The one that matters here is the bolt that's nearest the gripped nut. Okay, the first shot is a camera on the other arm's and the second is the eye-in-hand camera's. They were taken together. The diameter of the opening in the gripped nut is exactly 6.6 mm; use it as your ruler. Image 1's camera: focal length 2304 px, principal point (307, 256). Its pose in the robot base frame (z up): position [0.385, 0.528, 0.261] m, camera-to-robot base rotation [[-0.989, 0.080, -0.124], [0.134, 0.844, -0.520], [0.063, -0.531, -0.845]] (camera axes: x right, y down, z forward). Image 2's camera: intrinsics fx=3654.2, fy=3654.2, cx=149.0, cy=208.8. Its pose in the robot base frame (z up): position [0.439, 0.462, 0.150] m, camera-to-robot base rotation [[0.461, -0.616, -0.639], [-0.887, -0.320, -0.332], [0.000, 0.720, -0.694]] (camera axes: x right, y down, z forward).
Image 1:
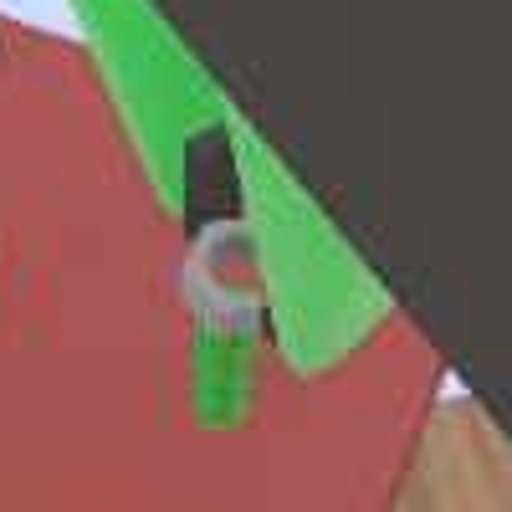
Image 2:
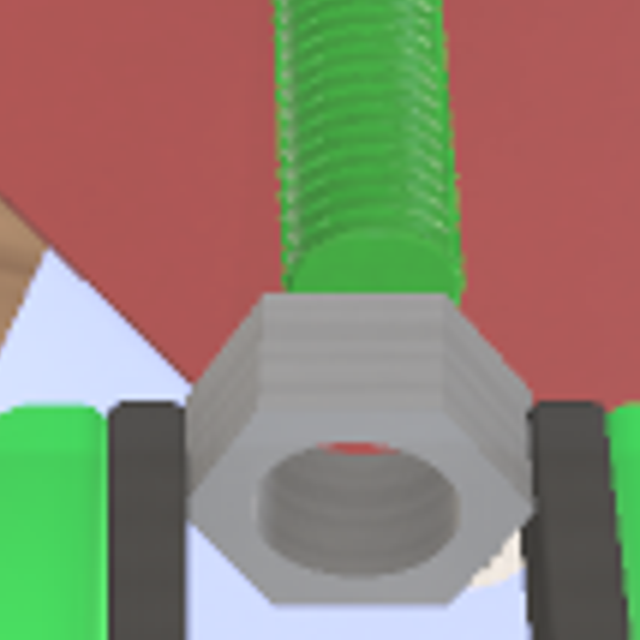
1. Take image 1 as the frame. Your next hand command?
Tilt the gripped nut's rear end 2.1° left and 2.7° away from the camera, pivoting on its leading end. Move the gripped nut 1 mm left. Then slide it straight on.
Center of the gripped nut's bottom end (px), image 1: (237, 289)
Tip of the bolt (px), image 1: (227, 307)
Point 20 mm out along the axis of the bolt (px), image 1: (235, 192)
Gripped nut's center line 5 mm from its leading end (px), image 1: (241, 264)
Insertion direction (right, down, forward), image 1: [-0.06, 0.53, 0.84]
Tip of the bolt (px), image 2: (374, 293)
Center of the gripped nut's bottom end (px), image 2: (359, 387)
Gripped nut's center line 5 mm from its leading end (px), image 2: (355, 508)
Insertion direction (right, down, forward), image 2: [0.00, -0.72, 0.69]
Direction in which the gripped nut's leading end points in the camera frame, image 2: [0.06, -0.72, 0.69]
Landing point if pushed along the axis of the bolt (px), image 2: (354, 305)
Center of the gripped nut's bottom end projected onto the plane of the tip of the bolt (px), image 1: (235, 309)

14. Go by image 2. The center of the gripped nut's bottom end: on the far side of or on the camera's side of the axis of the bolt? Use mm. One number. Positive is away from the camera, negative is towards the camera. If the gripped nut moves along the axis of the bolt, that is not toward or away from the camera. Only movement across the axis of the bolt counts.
1
